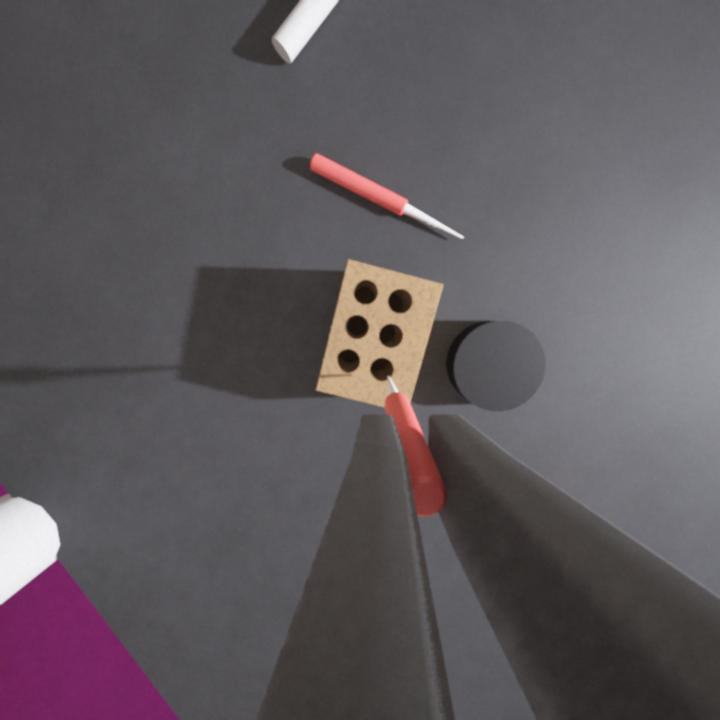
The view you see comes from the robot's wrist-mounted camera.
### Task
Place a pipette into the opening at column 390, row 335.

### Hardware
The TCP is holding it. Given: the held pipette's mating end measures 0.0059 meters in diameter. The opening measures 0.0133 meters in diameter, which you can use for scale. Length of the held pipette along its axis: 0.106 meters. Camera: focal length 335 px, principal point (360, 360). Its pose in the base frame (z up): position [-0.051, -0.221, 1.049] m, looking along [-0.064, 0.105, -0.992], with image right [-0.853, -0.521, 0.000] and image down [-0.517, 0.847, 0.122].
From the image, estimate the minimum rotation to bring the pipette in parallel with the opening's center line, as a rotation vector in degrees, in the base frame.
[4, 2, 0]

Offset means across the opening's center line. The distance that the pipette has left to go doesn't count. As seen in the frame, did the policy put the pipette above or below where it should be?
Below

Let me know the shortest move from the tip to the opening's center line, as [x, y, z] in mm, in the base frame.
[9.5, -19.2, 0.0]

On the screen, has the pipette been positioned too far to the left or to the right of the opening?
It has been positioned too far to the left.

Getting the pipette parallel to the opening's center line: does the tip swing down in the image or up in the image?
down

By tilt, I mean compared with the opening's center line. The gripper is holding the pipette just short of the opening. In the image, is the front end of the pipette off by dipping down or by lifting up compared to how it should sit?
up

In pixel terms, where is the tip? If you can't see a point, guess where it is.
(388, 377)

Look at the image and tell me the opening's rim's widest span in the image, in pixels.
24 px

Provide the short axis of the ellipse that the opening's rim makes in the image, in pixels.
24 px

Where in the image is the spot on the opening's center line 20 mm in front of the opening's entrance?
(394, 337)

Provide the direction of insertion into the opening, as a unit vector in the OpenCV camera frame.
[0.00, -0.12, 0.99]

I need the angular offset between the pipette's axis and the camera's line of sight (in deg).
15°

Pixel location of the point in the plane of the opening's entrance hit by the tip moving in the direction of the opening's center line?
(387, 374)

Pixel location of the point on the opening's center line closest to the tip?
(392, 336)
